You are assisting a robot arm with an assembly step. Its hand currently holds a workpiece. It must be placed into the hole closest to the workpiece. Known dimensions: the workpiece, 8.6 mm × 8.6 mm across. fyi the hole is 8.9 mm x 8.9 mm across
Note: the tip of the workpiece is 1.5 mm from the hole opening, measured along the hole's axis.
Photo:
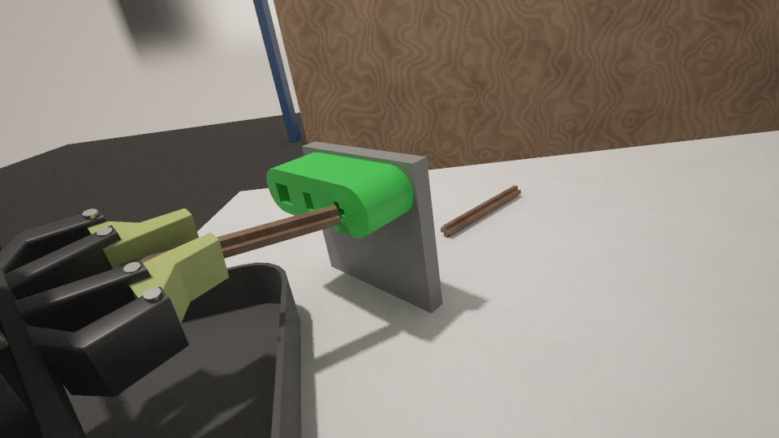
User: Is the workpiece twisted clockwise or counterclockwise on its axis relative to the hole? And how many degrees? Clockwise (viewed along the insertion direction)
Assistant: Clockwise, 15.1°
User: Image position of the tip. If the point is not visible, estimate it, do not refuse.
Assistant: [337, 214]
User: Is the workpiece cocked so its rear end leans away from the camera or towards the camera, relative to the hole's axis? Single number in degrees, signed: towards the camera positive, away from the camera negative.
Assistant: -16.2
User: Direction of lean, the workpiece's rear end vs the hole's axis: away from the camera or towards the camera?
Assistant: Away
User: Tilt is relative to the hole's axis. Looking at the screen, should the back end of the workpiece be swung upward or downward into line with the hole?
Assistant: downward
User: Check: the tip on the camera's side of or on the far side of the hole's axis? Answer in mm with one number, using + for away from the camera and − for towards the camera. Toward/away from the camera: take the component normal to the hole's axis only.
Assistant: -0.9
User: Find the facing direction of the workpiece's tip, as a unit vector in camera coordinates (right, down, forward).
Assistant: [0.89, -0.28, 0.36]
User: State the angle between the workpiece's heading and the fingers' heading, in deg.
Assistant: 19.4°
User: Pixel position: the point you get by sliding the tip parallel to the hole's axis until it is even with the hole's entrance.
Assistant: [340, 213]
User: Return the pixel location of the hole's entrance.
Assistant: [337, 211]
